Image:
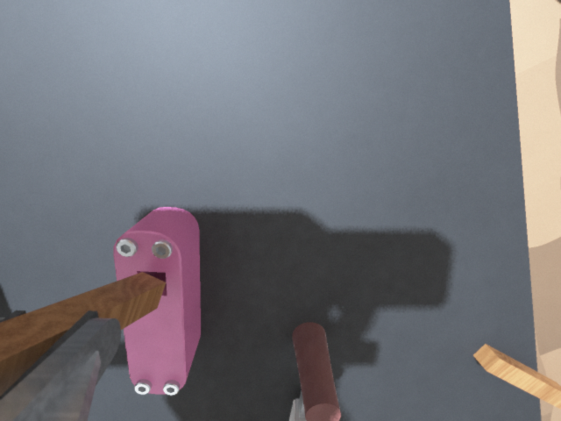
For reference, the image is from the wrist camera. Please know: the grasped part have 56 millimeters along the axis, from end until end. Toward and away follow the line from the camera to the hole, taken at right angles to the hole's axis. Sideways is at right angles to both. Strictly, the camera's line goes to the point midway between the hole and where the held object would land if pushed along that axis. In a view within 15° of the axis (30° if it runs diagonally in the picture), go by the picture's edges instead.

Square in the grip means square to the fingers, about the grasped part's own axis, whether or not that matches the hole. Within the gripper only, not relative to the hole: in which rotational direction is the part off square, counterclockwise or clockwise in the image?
Clockwise
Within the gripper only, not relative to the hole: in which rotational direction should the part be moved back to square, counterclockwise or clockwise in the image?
Counterclockwise
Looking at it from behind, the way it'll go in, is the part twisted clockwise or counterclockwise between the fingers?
clockwise
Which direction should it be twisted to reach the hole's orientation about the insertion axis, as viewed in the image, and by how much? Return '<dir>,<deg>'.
counterclockwise,14
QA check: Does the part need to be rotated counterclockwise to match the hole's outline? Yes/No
Yes
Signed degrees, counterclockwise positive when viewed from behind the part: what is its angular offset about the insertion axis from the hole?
-14
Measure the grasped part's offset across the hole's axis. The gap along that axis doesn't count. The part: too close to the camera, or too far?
Too close
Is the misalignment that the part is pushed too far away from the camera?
No
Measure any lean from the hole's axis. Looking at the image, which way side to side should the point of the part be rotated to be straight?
Left
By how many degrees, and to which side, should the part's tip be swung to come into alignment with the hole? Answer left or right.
21 degrees, left
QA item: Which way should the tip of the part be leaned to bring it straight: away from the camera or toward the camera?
The tip should be leaned 8° toward the camera.
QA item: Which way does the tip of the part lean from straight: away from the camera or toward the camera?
The tip leans 8° away from the camera.
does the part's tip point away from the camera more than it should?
yes
